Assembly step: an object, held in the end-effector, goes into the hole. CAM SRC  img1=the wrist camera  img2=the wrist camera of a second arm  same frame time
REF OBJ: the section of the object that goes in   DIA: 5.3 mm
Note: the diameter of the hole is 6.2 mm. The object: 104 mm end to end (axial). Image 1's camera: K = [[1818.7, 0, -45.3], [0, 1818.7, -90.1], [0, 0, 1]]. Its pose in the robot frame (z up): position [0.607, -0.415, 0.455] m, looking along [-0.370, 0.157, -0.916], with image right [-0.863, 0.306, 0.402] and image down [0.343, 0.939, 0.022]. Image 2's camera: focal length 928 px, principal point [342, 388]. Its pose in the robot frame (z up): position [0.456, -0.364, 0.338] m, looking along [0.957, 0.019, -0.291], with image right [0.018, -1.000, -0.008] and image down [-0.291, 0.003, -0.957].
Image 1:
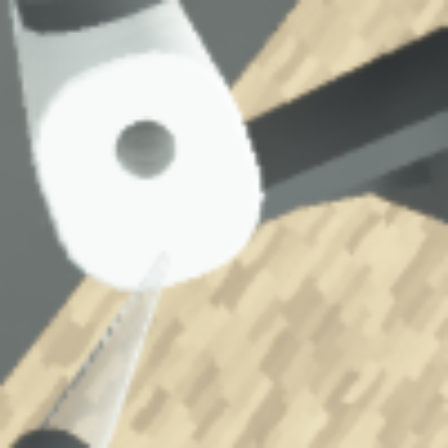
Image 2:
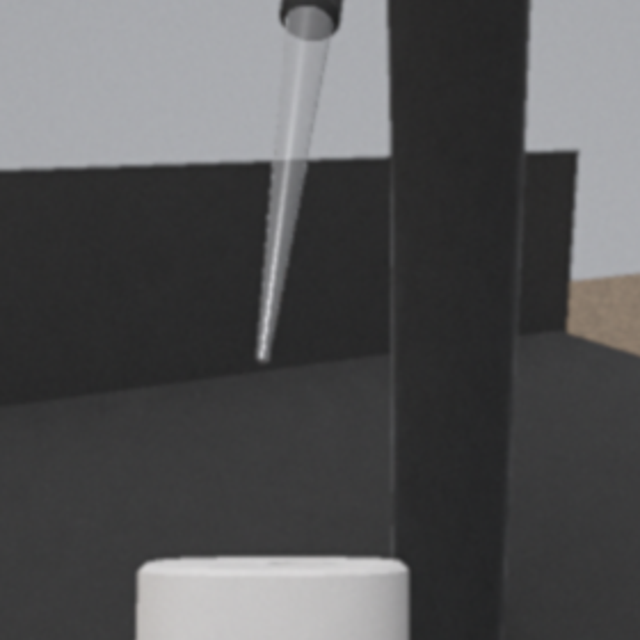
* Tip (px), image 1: [165, 258]
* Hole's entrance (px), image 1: [145, 149]
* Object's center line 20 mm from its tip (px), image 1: [121, 344]
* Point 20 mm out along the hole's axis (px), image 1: [169, 216]
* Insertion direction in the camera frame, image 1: [0.00, -0.16, 0.99]
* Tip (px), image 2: [262, 360]
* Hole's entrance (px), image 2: [302, 563]
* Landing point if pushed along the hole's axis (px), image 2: [259, 562]
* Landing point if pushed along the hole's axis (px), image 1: [142, 191]
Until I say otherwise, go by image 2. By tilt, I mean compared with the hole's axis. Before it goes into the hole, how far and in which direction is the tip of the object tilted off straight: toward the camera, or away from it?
15° toward the camera
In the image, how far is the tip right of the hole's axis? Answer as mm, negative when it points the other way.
-3.9
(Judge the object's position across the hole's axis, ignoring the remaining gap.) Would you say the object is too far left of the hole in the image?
Yes
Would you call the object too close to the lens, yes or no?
No
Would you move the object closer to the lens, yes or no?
Yes
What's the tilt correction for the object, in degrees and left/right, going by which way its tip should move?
6° right
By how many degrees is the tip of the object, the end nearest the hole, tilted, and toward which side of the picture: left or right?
6° to the left
